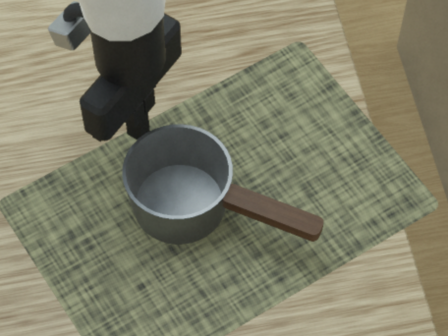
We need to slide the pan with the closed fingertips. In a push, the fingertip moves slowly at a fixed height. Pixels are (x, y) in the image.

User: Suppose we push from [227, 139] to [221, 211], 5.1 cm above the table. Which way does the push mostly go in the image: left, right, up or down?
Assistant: down

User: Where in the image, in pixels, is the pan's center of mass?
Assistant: [184, 192]

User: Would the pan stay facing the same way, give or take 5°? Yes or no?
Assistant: No
